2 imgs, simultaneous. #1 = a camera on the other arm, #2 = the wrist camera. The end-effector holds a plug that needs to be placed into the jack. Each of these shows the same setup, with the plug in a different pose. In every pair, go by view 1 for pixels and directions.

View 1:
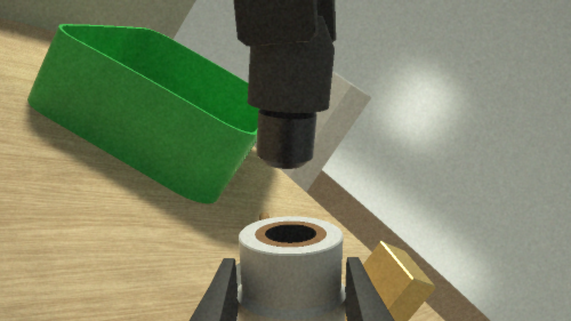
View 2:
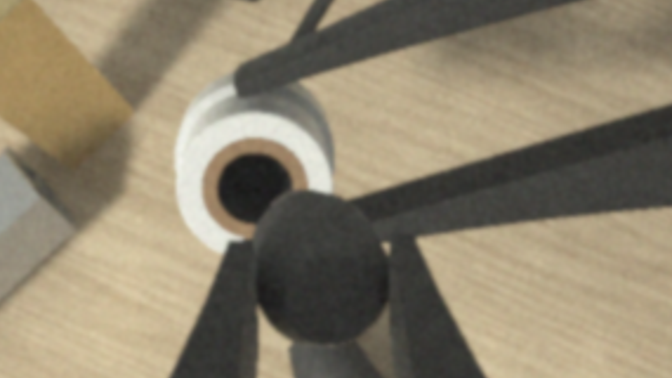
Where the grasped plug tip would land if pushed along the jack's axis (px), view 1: (285, 244)
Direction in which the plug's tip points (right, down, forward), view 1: [-0.08, 0.84, 0.54]
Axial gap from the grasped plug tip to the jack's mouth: 20.6 mm

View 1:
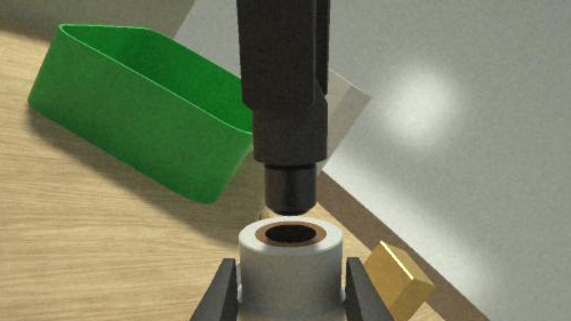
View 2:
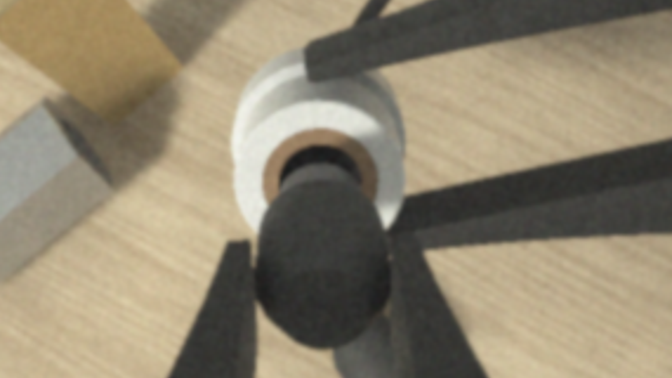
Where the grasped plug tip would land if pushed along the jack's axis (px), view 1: (290, 233)
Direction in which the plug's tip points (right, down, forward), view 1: [0.00, 0.89, 0.46]
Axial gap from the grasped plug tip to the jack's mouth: 6.3 mm

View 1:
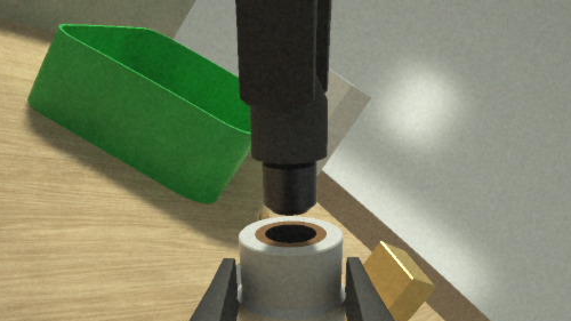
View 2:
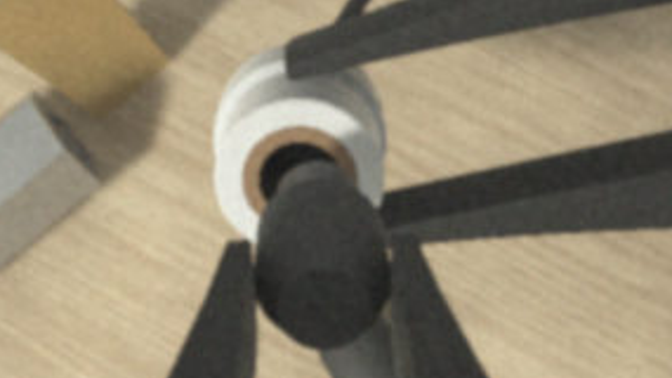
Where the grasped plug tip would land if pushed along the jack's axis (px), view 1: (290, 237)
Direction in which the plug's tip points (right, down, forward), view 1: [0.00, 0.88, 0.48]
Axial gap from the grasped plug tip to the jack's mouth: 7.5 mm
